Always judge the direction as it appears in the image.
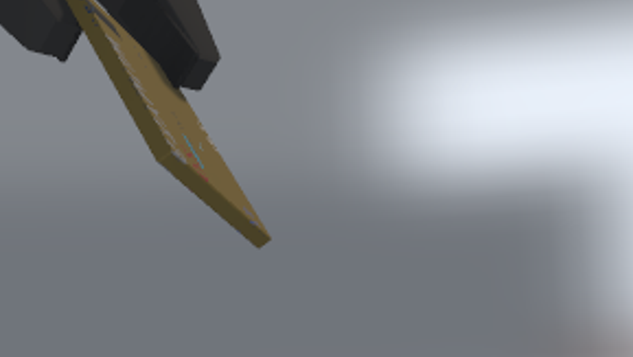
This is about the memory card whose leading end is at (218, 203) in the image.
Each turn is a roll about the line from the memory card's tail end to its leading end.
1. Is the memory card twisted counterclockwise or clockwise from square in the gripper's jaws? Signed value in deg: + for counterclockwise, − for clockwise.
-23.2
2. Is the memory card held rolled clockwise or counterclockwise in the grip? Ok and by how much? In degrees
Clockwise, 23.2 deg
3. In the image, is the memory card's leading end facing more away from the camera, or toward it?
Toward
